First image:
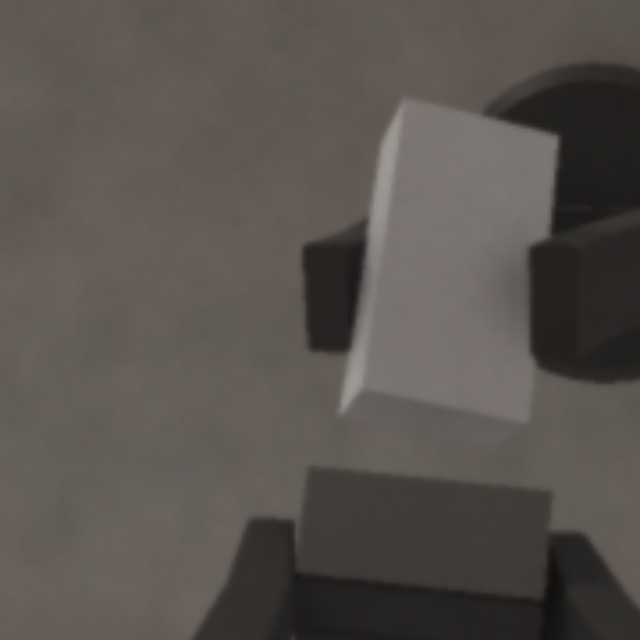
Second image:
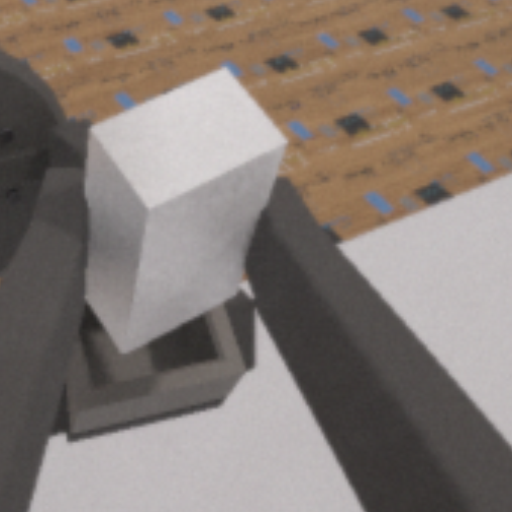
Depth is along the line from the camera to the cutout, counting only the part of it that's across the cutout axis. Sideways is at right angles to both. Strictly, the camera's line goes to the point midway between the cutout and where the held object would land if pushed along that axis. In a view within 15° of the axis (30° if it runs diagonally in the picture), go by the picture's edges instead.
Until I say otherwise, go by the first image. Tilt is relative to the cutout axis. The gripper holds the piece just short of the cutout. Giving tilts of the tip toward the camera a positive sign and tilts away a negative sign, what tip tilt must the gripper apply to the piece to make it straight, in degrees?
+5.6°
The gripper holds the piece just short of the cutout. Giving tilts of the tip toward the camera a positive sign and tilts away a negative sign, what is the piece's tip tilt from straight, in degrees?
-5.6°
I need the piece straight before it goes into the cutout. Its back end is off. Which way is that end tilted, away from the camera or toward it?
Toward the camera.
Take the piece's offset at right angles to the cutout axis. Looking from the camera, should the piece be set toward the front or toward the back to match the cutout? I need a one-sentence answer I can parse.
It should be set toward the back.
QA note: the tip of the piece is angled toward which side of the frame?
Left
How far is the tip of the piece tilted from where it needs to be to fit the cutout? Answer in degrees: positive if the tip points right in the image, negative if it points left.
-1.8°
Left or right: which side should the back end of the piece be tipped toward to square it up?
Left
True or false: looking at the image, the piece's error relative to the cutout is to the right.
False
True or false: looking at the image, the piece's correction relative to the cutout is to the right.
True
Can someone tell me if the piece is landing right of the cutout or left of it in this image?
It's landing left of it.
